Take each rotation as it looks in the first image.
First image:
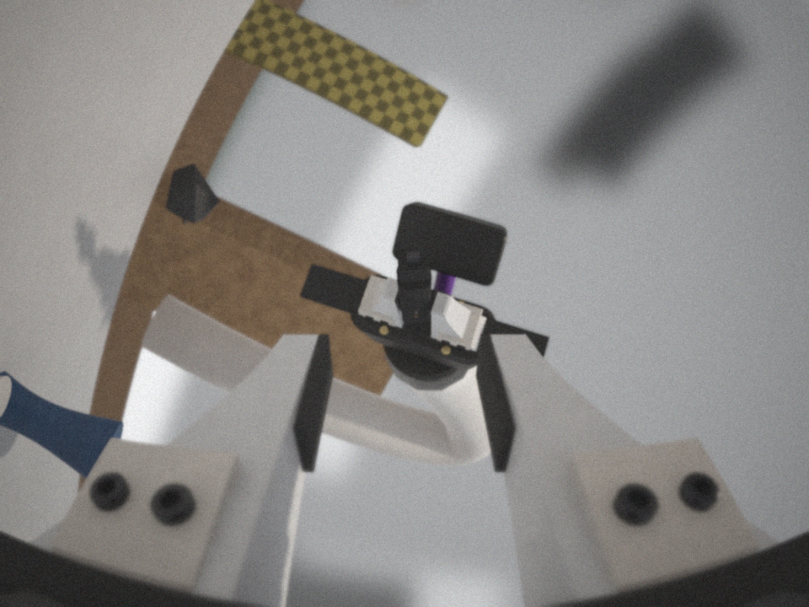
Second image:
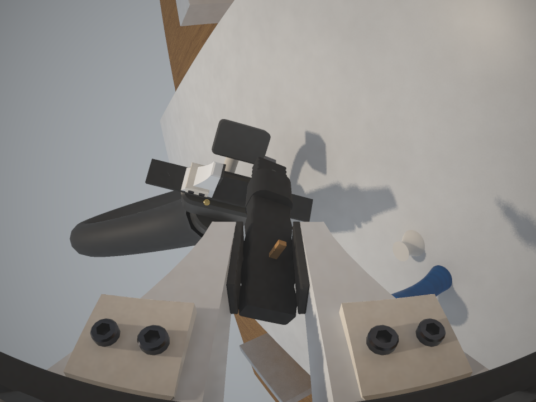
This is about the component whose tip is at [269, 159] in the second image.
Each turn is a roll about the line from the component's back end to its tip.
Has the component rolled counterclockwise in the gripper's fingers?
Yes

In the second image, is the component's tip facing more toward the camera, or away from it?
Away
